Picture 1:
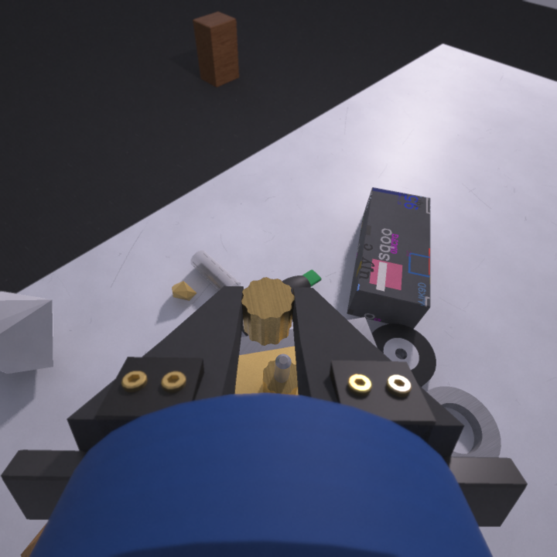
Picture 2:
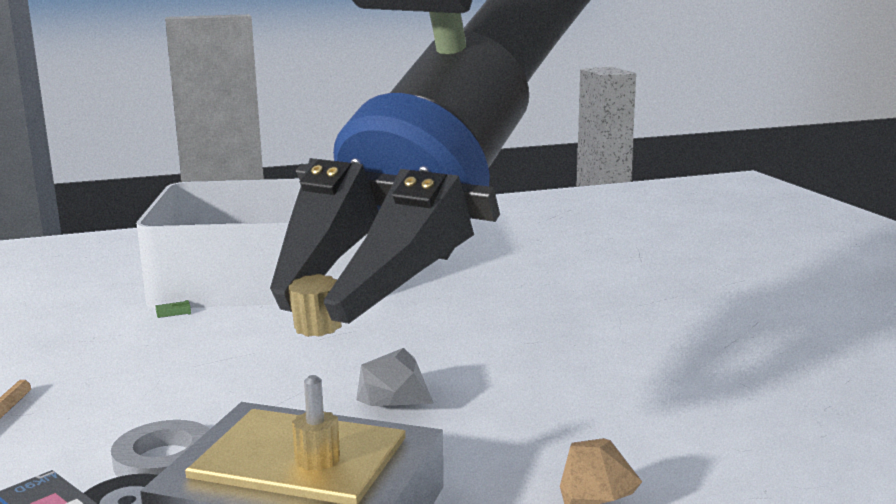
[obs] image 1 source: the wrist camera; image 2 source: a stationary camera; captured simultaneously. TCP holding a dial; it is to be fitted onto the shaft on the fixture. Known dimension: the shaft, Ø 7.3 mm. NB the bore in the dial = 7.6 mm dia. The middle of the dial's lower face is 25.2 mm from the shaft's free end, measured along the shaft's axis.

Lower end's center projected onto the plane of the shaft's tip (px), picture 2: [321, 384]
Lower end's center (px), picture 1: [267, 324]
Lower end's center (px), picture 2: [318, 325]
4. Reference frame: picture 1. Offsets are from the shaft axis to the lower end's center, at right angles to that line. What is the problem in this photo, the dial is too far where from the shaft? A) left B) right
A
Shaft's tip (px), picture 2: [312, 376]
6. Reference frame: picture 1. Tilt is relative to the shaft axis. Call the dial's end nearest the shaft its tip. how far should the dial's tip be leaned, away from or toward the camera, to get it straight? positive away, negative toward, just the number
+5°
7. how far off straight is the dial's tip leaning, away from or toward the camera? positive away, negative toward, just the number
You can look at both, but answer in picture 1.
-5°
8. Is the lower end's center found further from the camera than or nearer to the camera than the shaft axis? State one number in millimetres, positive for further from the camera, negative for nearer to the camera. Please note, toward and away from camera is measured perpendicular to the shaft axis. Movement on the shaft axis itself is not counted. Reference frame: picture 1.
3.6
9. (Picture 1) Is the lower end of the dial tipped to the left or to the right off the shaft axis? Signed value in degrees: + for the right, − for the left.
1
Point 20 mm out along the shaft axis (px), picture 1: [286, 340]
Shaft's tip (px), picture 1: [283, 359]
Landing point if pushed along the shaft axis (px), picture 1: [266, 351]
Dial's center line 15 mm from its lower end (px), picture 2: [314, 291]
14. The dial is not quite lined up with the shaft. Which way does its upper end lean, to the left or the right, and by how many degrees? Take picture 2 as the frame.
To the left, 3°
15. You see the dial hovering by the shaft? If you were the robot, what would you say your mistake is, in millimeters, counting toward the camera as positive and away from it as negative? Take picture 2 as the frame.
+7.9 mm
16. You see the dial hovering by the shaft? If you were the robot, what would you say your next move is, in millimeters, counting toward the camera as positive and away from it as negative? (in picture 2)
-7.9 mm
